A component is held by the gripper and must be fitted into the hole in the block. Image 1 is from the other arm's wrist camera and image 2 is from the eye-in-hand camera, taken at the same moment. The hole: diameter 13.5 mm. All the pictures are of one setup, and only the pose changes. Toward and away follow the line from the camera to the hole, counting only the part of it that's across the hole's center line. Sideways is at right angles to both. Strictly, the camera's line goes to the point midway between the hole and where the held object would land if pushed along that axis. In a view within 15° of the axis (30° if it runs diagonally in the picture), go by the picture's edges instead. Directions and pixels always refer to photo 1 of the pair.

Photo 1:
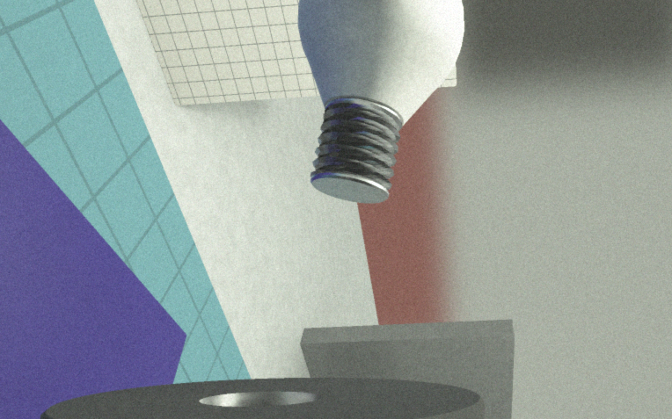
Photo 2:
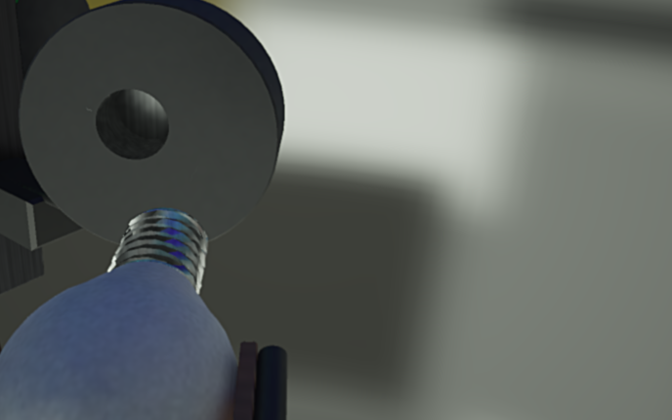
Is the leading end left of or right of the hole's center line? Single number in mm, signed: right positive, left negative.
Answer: 10.4

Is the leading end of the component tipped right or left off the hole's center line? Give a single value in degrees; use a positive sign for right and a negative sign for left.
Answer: -10

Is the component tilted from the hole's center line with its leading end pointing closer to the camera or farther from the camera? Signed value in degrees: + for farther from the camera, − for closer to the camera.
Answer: -1

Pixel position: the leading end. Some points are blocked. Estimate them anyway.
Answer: [349, 191]

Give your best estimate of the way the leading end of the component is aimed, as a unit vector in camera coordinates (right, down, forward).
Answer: [-0.16, 0.97, -0.17]

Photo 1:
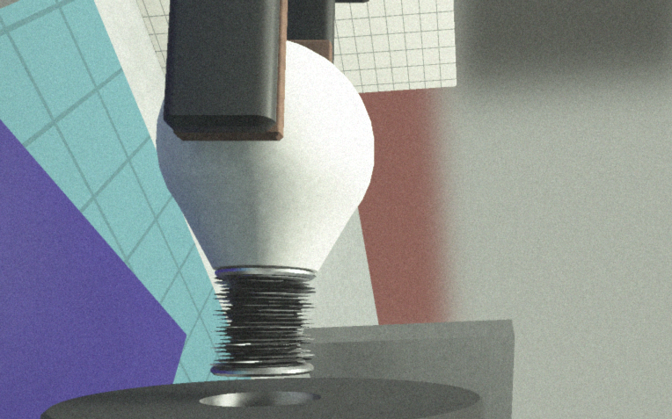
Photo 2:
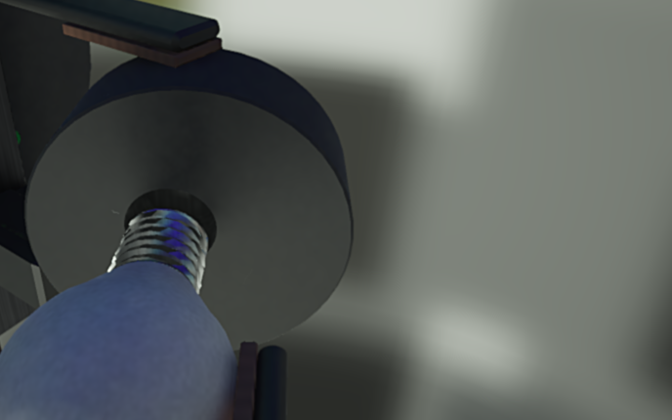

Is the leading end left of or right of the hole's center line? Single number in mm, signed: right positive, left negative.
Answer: 0.0

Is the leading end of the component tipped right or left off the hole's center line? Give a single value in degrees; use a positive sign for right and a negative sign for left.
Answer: 0

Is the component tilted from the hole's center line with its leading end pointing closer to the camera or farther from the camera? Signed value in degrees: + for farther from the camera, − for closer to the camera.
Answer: 0

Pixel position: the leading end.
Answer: [263, 373]

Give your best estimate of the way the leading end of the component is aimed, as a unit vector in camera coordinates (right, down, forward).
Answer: [0.00, 0.99, -0.12]

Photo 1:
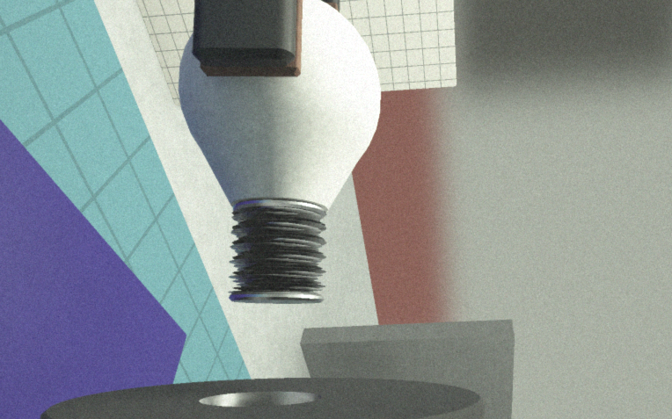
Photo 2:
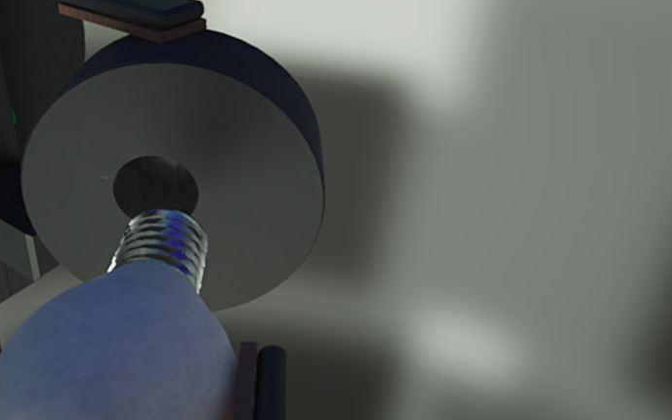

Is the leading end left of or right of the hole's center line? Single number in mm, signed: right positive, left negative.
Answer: 1.4

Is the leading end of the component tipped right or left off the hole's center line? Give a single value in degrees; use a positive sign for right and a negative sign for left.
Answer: 0

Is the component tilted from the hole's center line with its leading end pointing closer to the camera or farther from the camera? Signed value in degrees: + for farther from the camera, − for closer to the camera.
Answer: 0

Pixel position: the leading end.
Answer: [277, 301]

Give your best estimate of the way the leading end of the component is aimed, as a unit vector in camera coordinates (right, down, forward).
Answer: [0.00, 0.99, -0.12]

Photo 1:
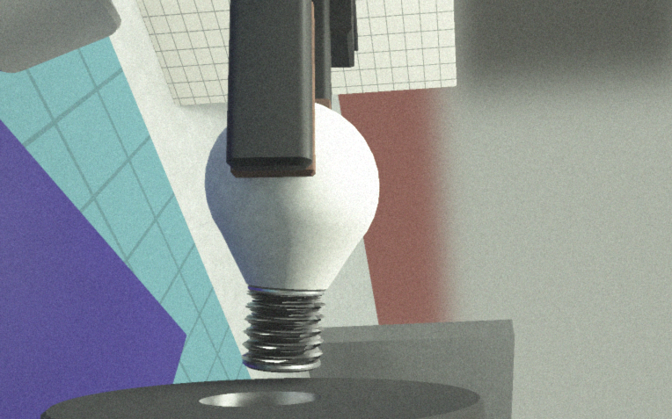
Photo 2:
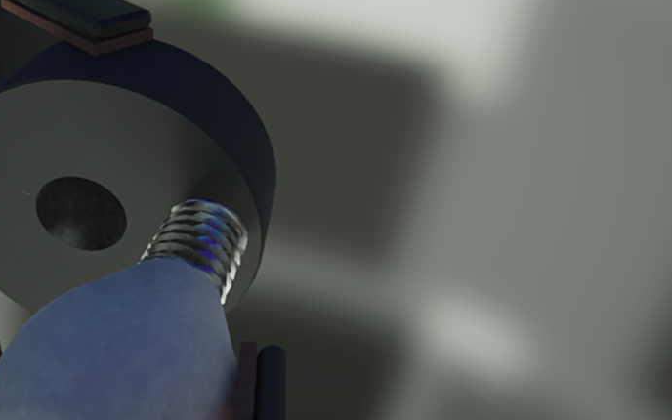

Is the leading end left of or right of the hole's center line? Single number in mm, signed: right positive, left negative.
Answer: 2.3

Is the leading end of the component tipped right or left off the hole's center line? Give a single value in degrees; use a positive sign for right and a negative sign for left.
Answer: -2

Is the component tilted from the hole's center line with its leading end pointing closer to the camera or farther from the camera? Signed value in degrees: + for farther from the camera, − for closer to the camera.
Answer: 9

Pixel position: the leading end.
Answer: [281, 364]

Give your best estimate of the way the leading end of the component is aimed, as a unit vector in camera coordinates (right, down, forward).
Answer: [-0.08, 1.00, 0.02]

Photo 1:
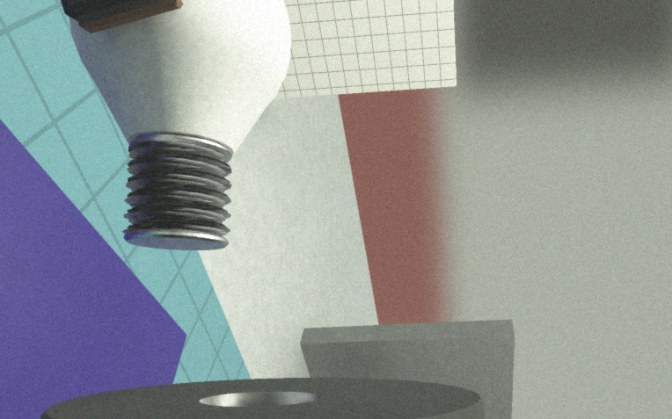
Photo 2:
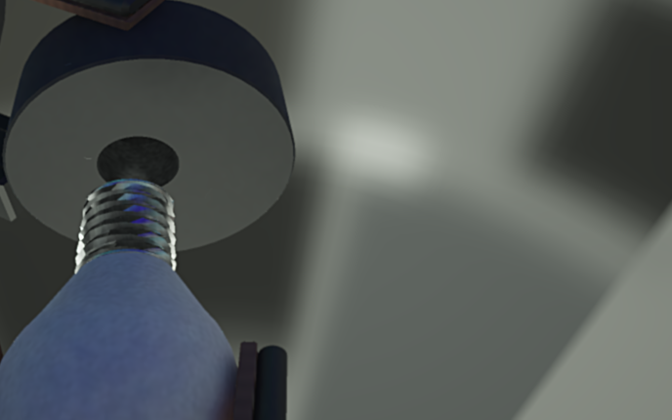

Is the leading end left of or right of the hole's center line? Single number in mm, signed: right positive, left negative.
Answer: -10.1

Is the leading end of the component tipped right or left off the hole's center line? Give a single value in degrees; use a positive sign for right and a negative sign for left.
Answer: 0

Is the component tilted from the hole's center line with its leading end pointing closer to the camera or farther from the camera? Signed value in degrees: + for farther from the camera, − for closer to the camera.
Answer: 0

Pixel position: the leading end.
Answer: [177, 244]

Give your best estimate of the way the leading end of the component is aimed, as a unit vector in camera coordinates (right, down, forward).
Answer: [0.00, 0.99, -0.11]

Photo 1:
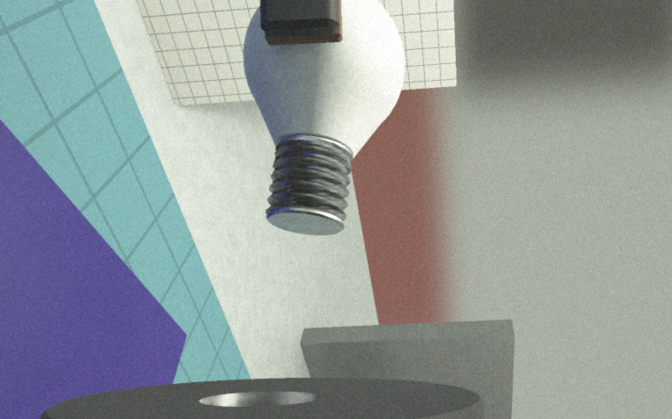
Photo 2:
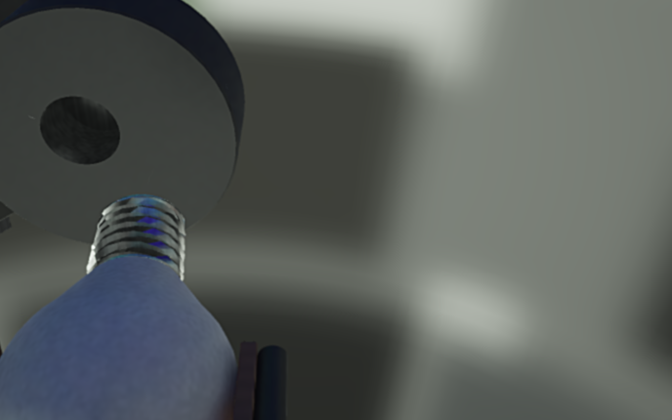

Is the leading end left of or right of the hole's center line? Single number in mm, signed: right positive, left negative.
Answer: 4.8

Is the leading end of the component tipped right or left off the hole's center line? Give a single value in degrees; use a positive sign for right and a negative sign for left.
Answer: -6

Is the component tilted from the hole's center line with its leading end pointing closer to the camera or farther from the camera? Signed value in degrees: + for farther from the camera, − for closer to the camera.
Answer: -6

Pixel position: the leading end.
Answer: [305, 224]

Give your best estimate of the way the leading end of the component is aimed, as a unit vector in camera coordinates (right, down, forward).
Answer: [-0.07, 0.97, -0.23]
